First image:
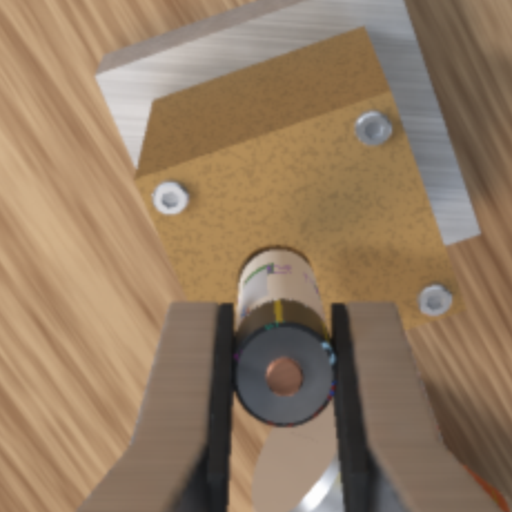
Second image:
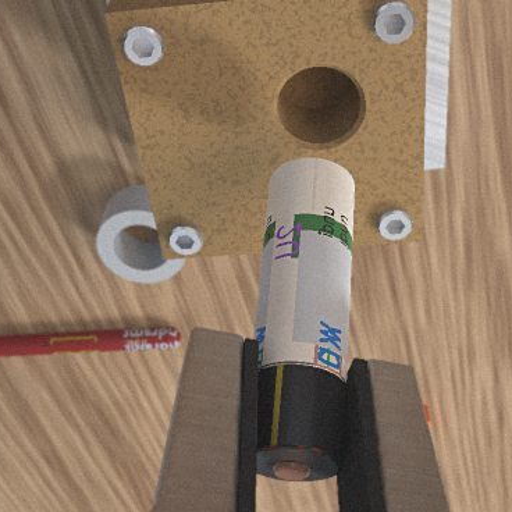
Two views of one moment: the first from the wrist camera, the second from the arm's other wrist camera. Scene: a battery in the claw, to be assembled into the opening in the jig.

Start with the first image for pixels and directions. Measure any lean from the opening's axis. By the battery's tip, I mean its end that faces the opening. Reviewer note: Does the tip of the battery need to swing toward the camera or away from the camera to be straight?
The tip needs to swing 19° toward the camera.
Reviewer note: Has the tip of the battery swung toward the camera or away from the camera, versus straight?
The tip has swung 19° away from the camera.
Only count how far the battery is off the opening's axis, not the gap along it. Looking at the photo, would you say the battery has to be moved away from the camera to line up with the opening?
Yes
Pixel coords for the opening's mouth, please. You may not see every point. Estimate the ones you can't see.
(277, 280)
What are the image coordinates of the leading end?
(278, 288)
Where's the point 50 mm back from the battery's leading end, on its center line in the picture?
(284, 375)
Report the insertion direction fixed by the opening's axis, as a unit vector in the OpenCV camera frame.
[-0.02, -0.31, 0.95]
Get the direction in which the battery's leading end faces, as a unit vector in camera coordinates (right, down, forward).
[0.00, 0.01, 1.00]
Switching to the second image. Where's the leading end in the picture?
(312, 184)
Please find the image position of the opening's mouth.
(318, 108)
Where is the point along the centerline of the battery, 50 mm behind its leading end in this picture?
(291, 466)
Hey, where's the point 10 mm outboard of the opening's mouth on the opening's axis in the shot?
(320, 137)
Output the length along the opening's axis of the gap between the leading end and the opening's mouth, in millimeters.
13.9 mm
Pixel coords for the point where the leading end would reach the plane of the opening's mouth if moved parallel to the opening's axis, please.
(311, 142)
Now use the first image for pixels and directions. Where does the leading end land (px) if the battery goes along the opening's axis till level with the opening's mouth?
(275, 250)
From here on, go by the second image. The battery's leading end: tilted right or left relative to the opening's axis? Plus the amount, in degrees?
right, 5°
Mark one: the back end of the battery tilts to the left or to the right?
left
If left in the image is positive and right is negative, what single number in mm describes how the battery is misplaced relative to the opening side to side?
+1.6 mm
